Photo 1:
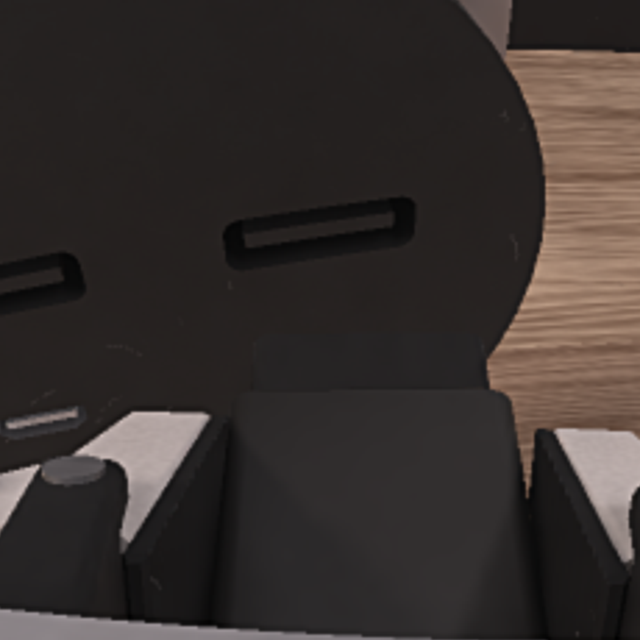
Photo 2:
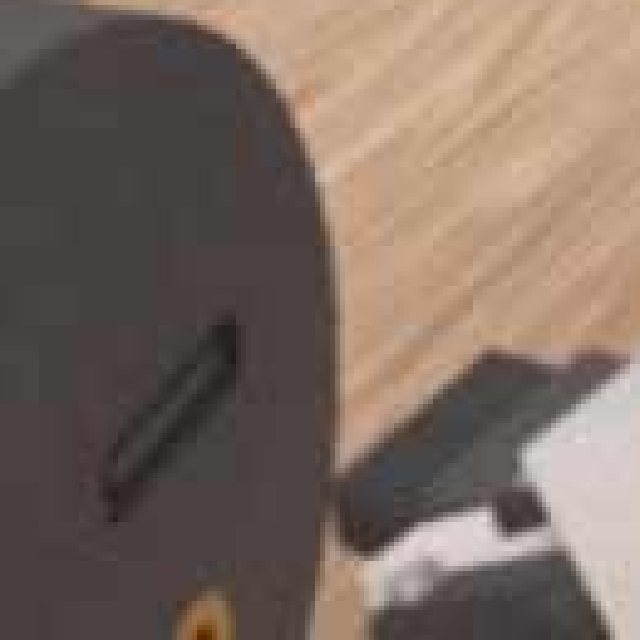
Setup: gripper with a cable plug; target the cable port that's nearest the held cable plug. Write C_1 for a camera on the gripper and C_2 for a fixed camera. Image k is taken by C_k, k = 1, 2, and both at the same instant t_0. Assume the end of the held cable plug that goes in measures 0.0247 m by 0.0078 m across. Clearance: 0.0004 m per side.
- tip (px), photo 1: (368, 357)
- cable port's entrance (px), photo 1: (321, 233)
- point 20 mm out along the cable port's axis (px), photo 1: (356, 340)
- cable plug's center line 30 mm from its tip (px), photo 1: (376, 598)
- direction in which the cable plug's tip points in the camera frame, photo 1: [-0.01, -0.76, 0.65]
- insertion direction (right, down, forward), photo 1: [-0.22, -0.77, 0.60]
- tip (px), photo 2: (418, 445)
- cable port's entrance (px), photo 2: (174, 416)
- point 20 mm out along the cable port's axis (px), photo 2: (368, 458)
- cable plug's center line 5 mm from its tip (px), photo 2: (462, 460)
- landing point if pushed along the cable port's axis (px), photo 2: (173, 393)
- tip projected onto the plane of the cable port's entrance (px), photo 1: (322, 218)
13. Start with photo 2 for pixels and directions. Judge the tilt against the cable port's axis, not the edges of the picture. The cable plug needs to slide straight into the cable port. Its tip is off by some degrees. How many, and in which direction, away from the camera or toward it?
12 degrees, away from the camera.
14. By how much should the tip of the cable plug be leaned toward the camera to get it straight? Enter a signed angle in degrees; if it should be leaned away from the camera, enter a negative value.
12°
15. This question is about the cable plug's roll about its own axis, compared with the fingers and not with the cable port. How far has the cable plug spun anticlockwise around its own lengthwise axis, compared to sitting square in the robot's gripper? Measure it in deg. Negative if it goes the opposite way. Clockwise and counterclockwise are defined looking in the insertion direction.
0
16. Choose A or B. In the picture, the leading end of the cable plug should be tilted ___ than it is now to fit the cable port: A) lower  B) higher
A
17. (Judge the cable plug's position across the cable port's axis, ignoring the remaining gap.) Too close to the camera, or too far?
Too close.
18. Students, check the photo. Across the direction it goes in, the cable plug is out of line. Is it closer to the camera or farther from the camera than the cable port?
Closer
